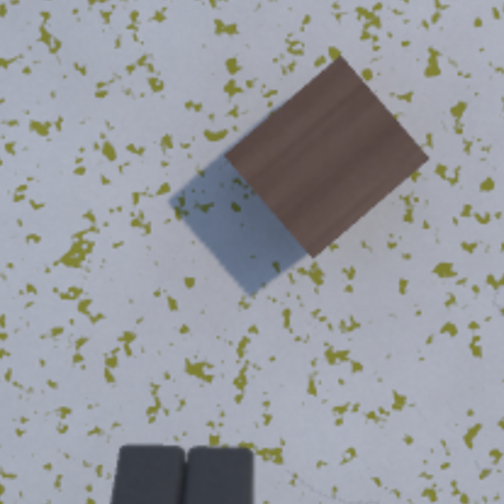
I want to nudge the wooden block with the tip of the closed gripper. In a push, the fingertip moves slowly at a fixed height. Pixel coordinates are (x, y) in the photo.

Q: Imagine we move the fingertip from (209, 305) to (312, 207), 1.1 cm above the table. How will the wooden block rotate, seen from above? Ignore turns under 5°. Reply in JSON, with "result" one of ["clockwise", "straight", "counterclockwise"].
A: {"result": "counterclockwise"}
